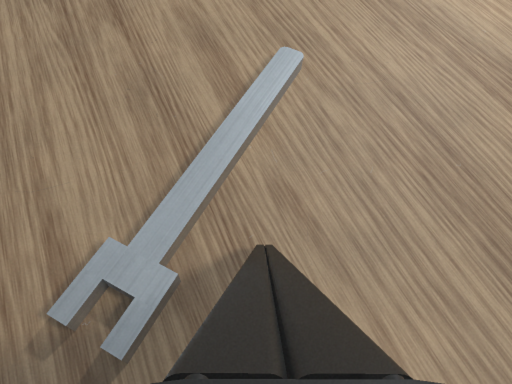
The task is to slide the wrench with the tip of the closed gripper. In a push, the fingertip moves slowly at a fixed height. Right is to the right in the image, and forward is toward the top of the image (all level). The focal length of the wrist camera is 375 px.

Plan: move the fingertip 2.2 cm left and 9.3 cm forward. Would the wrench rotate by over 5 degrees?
Yes

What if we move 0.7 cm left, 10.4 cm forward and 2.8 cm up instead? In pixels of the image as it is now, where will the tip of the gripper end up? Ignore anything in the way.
[251, 40]

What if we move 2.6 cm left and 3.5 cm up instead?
[196, 212]

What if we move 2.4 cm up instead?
[267, 228]

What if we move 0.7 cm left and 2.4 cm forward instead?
[248, 205]
